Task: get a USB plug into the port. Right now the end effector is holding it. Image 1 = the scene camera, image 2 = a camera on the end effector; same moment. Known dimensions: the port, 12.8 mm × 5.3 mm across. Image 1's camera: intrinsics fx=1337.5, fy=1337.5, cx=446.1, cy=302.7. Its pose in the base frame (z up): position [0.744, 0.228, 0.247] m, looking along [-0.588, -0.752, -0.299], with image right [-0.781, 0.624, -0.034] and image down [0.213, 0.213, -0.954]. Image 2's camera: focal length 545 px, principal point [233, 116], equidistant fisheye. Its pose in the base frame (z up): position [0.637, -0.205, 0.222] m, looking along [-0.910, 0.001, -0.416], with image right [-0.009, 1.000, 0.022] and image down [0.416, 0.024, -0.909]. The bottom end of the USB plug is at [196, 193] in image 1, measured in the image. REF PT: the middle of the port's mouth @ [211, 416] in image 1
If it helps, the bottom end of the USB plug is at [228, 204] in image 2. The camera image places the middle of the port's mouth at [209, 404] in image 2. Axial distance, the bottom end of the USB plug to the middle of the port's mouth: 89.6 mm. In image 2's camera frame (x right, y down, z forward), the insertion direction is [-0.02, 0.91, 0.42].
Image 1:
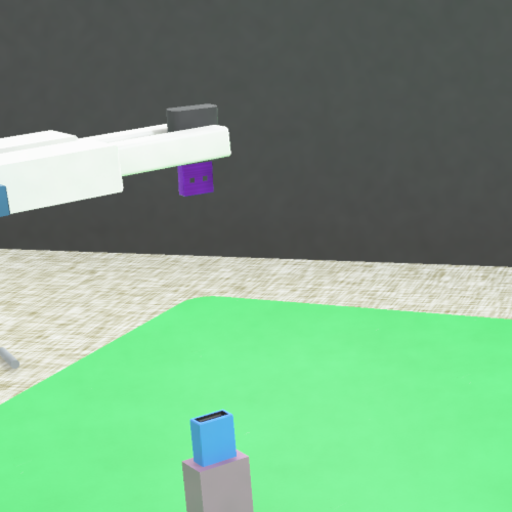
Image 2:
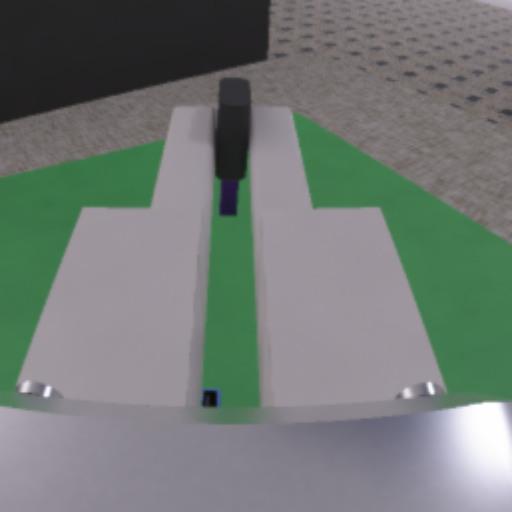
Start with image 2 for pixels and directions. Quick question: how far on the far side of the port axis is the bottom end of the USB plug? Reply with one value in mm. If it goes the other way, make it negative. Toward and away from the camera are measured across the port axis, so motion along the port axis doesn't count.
-0.4

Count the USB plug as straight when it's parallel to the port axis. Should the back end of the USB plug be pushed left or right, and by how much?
Left, 2.0°

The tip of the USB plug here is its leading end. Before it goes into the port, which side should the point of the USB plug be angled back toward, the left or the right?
It should be angled back toward the right.

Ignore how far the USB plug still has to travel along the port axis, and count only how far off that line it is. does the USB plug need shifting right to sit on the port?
no

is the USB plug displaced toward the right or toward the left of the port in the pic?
toward the right

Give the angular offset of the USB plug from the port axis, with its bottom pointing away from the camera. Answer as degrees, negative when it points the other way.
-1.4
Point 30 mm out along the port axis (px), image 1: [204, 343]
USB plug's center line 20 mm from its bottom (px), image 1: [193, 139]
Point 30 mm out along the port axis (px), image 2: [209, 352]
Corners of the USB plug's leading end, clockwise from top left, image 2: [219, 192], [236, 192], [236, 217], [218, 216]
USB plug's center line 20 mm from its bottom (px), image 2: [232, 135]
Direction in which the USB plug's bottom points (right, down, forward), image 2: [-0.06, 0.92, 0.39]
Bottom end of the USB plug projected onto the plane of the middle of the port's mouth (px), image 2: [224, 405]
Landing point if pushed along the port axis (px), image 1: [217, 420]
